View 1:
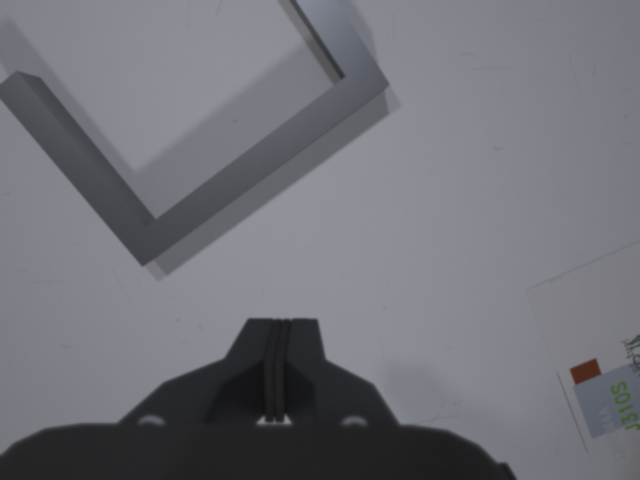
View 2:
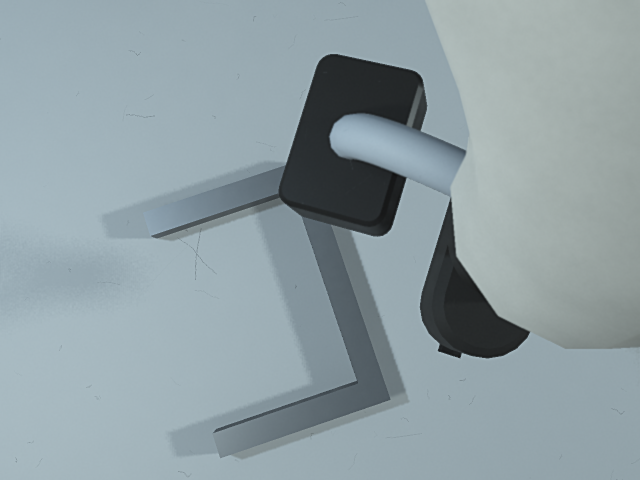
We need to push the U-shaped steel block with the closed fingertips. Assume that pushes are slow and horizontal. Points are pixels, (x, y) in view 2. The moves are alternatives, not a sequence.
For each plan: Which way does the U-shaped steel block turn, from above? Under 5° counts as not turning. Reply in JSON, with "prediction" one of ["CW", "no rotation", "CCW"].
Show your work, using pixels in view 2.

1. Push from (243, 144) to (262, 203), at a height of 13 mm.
Center of mass: (292, 296)
Looking along the push, its line passes 1 mm left of the center of mass.
That leaves almost no lever to turn it.
Answer: {"prediction": "no rotation"}

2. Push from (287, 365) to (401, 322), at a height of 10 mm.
Center of mass: (292, 296)
Looking along the push, its line passes 41 mm right of the center of mass.
Pushing on the right turns it counterclockwise.
Answer: {"prediction": "CCW"}

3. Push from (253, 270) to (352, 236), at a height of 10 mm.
Center of mass: (292, 296)
Looking along the push, its line passes 25 mm left of the center of mass.
Pushing on the left turns it clockwise.
Answer: {"prediction": "CW"}

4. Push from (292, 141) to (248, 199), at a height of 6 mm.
Center of mass: (292, 296)
Looking along the push, its line passes 63 mm right of the center of mass.
Pushing on the right turns it counterclockwise.
Answer: {"prediction": "CCW"}

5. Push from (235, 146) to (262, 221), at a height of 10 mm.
Center of mass: (292, 296)
Looking along the push, its line passes 1 mm right of the center of mass.
That leaves almost no lever to turn it.
Answer: {"prediction": "no rotation"}

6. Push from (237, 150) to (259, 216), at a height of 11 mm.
Center of mass: (292, 296)
Looking along the push, its line passes 4 mm right of the center of mass.
That leaves almost no lever to turn it.
Answer: {"prediction": "no rotation"}

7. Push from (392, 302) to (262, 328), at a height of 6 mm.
Center of mass: (292, 296)
Looking along the push, its line passes 17 mm left of the center of mass.
Pushing on the left turns it clockwise.
Answer: {"prediction": "CW"}

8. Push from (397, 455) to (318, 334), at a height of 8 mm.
Center of mass: (292, 296)
The line of the push goes through the center of mass.
That leaves almost no lever to turn it.
Answer: {"prediction": "no rotation"}
